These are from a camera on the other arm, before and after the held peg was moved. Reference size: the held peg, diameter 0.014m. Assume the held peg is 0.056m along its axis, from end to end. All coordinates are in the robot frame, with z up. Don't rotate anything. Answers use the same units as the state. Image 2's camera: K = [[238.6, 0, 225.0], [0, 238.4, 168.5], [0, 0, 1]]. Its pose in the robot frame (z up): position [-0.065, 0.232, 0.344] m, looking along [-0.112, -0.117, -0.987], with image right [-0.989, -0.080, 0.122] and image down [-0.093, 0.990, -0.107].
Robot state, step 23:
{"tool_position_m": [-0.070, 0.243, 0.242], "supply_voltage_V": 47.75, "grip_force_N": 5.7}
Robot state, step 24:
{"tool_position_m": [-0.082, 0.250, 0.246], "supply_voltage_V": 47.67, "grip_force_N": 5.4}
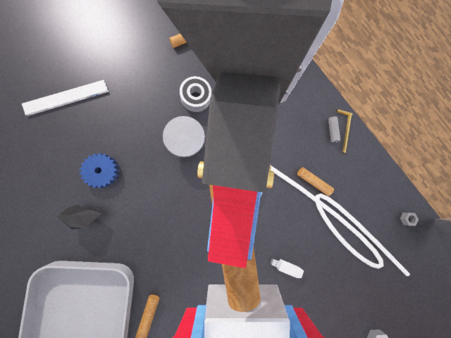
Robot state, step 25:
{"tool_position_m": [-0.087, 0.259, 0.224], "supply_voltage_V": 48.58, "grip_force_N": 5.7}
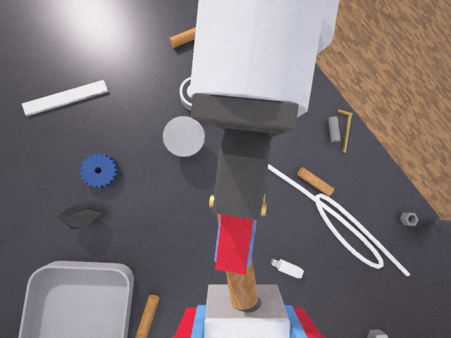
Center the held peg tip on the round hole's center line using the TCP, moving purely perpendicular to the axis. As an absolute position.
[-0.089, 0.259, 0.224]
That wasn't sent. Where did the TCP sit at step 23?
[-0.070, 0.243, 0.242]
